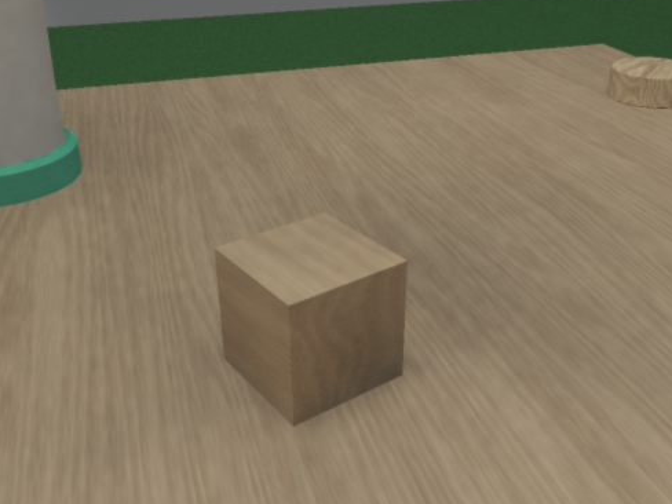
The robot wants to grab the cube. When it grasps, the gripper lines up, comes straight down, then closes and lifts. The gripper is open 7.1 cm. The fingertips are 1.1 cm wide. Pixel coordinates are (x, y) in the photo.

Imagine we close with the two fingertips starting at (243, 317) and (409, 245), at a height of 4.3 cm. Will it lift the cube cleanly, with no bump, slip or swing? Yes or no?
Yes
